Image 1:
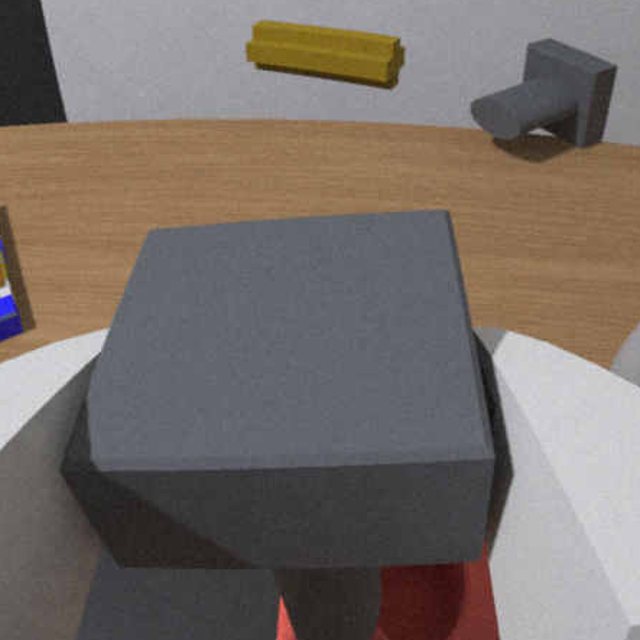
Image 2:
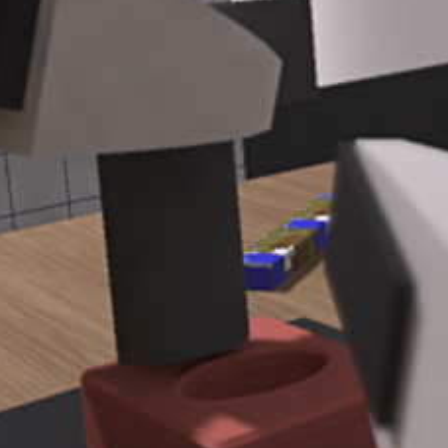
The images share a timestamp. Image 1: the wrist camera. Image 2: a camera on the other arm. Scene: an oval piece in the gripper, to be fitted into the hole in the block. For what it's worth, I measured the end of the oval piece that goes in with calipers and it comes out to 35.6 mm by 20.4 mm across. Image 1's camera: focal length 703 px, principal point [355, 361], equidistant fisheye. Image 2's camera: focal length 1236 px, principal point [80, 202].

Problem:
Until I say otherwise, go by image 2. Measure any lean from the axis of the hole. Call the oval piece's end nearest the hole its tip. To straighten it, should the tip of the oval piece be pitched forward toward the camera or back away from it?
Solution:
The tip should be pitched back away from the camera.
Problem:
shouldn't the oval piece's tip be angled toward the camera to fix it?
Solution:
no
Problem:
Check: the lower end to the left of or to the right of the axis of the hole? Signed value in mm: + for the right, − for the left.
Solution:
-15.3
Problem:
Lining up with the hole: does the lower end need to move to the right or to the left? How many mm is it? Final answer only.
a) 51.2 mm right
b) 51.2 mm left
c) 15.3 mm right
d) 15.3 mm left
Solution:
c
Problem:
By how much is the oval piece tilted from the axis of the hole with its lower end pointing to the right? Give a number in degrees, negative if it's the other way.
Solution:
0
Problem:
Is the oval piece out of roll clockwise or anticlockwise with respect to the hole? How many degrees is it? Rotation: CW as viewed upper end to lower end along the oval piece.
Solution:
1 degree anticlockwise
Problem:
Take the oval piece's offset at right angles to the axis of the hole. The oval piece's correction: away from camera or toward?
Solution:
Toward the camera.
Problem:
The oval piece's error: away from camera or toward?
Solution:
Away from the camera.
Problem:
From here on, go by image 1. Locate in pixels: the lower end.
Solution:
[334, 592]
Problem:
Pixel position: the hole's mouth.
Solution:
[416, 574]
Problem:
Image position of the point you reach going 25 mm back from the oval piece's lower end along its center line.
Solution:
[322, 532]
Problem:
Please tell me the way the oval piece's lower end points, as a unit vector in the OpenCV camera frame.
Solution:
[0.07, 0.72, 0.69]
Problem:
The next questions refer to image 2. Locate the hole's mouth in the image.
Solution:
[253, 371]
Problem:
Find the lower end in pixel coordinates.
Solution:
[184, 346]
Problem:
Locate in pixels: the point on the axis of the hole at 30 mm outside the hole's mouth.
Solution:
[244, 243]
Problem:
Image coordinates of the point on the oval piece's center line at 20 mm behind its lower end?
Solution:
[177, 263]
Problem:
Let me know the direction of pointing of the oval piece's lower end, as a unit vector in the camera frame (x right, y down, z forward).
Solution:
[0.10, 0.98, 0.15]
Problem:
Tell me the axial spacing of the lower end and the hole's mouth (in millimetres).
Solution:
2.8
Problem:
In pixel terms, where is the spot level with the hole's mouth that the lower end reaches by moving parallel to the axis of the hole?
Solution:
[185, 357]
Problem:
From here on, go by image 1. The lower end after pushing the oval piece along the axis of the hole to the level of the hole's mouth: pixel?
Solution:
[335, 598]
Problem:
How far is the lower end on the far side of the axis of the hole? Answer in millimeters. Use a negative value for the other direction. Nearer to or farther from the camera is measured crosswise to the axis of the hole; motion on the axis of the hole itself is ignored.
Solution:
-7.0
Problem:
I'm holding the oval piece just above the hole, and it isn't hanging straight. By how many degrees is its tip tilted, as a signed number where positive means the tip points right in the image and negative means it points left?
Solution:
4°
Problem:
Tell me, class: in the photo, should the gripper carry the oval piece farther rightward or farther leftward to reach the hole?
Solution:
It should carry it farther rightward.
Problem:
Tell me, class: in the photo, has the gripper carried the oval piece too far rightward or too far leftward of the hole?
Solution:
It has carried it too far leftward.
